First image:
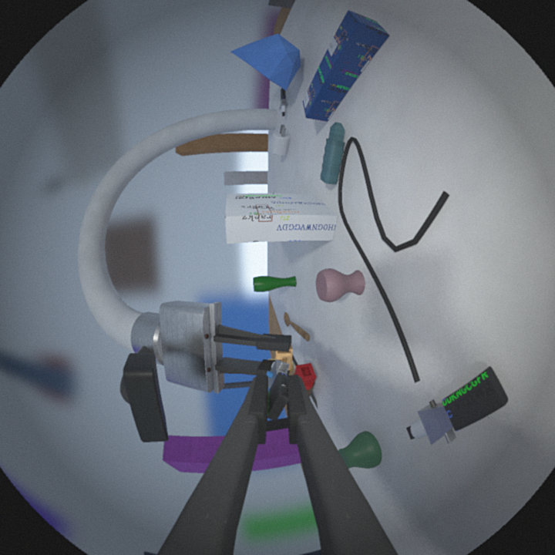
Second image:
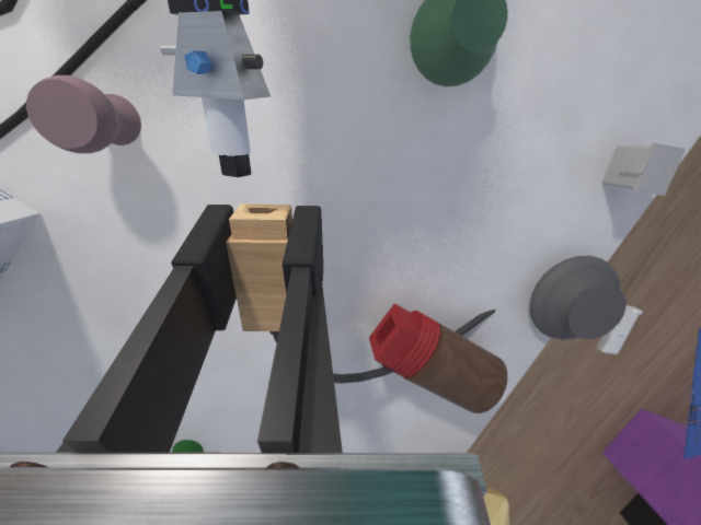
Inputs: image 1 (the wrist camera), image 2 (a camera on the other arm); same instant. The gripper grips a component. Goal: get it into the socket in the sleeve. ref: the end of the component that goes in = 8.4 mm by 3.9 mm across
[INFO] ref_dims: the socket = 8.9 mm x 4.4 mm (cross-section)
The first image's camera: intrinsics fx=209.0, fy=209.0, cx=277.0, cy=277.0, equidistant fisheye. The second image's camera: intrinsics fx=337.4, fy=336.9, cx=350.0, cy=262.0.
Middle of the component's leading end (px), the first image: (277, 363)
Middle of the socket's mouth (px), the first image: (284, 362)
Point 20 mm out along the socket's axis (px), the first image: (285, 372)
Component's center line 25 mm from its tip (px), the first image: (277, 377)
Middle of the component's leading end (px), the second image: (234, 174)
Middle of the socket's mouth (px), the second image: (261, 210)
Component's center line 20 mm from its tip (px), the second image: (221, 89)
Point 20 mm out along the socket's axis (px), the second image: (253, 140)
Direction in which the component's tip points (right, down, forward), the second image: [-0.02, 0.86, 0.50]
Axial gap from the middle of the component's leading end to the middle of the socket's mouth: 12.5 mm
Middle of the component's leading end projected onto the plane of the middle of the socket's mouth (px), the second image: (241, 218)
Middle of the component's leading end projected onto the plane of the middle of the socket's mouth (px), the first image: (277, 357)

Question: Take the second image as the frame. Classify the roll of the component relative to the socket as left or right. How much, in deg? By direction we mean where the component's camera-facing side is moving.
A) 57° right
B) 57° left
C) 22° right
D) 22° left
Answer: D

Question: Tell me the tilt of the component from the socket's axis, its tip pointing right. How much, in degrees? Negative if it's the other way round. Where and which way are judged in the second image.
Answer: 0

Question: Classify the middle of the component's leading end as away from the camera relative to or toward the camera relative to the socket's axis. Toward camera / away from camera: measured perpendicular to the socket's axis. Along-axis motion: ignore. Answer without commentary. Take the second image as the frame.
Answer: Toward

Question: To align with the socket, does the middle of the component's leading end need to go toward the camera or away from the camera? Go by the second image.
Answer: Away

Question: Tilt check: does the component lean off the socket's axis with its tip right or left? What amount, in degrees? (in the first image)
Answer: 0°

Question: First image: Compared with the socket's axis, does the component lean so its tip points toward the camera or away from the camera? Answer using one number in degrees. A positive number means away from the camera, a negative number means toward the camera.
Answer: 0
